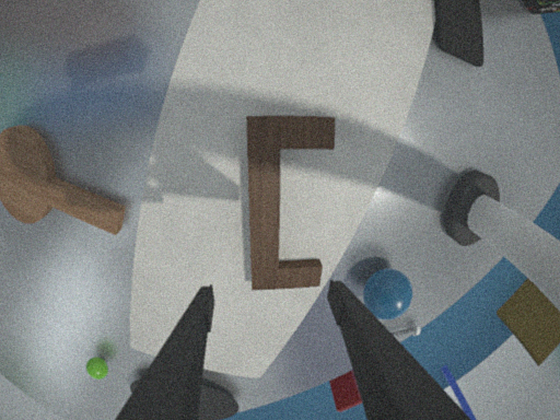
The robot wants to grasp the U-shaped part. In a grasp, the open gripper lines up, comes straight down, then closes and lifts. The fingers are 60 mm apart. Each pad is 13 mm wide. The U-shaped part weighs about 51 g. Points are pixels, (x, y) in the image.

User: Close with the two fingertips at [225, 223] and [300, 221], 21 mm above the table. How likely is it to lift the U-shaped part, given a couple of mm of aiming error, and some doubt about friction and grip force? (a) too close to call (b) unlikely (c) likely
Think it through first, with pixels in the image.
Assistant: Way in: clear.
Between the pads: nothing. They close 7 mm short of it.
Answer: b
